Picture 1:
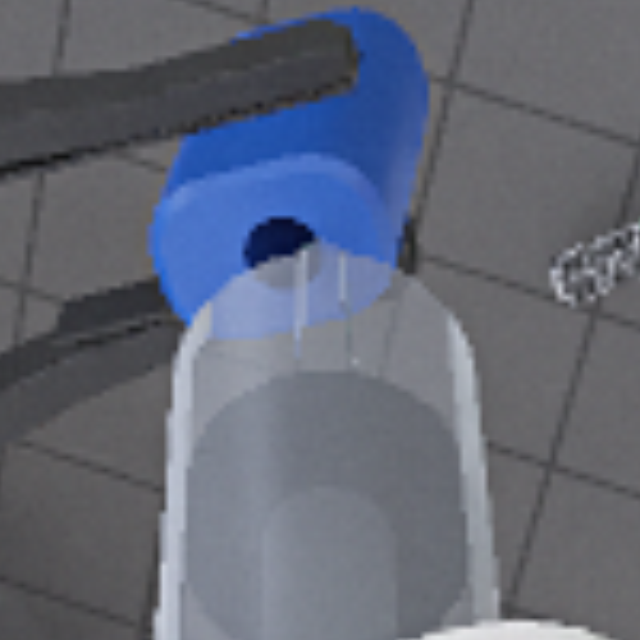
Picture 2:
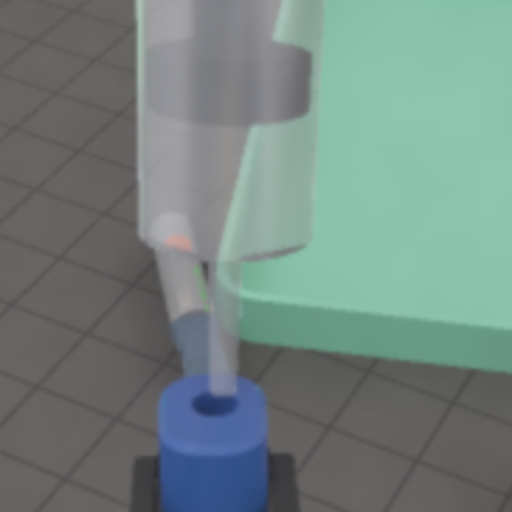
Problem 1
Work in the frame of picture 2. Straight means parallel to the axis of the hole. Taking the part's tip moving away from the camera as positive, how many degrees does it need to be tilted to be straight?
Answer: 7°
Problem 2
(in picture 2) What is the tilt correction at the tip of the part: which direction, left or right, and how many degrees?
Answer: Right, 2°
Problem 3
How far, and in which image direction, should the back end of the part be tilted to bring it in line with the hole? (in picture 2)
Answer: 2° to the left
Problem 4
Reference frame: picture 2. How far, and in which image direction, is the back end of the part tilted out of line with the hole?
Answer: 2° to the right
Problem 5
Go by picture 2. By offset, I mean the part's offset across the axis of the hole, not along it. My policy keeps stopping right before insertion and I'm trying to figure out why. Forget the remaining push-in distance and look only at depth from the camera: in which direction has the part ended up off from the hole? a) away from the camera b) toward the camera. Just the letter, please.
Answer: a
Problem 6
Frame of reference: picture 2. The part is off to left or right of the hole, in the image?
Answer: Right
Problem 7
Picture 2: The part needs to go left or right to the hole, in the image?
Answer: Left
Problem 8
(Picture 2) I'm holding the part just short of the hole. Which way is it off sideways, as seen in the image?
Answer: Right.
